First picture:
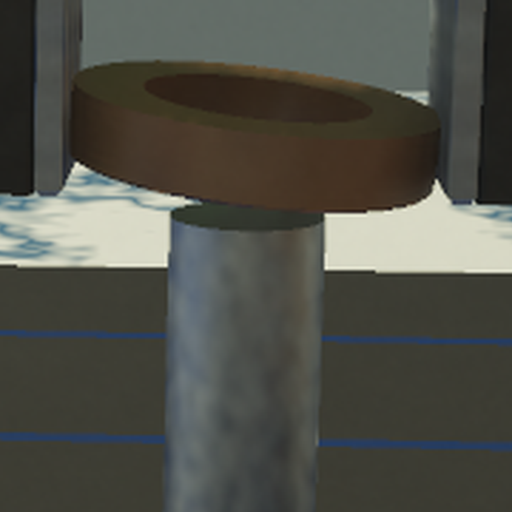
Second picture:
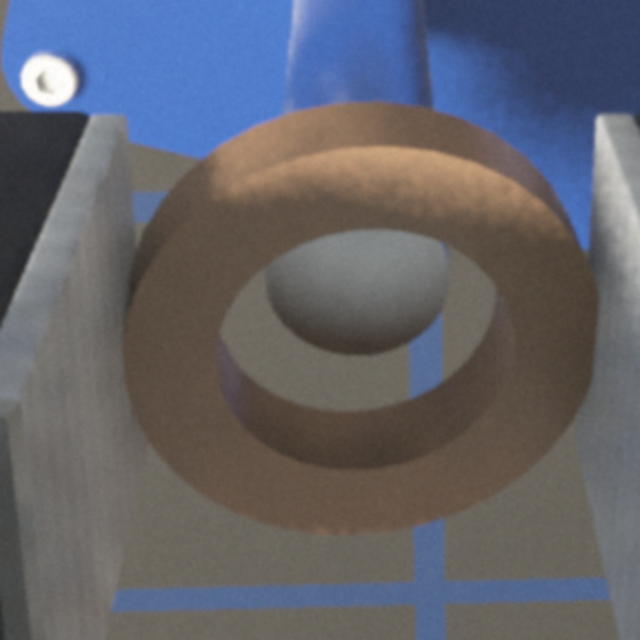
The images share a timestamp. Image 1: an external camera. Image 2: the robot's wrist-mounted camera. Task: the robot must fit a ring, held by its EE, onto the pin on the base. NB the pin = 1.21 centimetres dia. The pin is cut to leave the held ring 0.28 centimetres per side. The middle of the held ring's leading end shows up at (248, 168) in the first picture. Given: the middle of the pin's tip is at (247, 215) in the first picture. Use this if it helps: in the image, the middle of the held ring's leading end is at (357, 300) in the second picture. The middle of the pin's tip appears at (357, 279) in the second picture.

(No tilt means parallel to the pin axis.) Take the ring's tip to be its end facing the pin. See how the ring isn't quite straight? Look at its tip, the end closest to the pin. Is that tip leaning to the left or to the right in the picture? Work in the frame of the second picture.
Left
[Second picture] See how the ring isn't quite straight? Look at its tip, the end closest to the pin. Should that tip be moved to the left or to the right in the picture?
Right
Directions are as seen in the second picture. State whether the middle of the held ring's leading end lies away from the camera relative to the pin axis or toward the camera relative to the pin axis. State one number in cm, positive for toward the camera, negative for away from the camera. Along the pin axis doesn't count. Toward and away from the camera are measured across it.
0.08
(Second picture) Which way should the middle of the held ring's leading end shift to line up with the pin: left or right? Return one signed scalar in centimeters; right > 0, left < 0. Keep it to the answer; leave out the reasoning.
0.00
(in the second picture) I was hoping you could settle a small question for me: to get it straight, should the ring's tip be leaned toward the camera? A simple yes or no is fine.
No
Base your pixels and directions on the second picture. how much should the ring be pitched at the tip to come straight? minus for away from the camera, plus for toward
-2°
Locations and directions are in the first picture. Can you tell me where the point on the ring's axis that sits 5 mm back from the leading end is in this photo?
(256, 105)
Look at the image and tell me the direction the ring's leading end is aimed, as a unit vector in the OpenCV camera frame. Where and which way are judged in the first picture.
[-0.09, 0.95, 0.29]
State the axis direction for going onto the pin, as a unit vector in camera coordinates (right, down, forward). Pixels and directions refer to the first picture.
[0.00, 0.97, 0.25]
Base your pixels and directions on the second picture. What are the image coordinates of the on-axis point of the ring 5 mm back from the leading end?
(364, 349)
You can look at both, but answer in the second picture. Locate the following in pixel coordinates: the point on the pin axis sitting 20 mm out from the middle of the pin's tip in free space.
(356, 491)
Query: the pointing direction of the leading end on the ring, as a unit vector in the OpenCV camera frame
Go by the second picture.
[-0.10, -0.46, 0.88]
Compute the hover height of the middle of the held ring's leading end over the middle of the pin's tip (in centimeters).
0.35
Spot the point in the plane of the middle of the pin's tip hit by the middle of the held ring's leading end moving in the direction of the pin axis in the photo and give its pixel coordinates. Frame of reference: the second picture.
(357, 269)
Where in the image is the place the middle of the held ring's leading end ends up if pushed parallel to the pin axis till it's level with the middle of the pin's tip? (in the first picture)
(247, 213)
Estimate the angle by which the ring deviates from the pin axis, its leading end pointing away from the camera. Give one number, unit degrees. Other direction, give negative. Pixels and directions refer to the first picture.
2
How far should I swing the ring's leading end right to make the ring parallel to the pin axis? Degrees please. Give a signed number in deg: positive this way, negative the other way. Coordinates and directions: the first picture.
6
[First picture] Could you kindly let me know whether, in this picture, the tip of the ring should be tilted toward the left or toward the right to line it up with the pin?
The tip should be tilted toward the right.
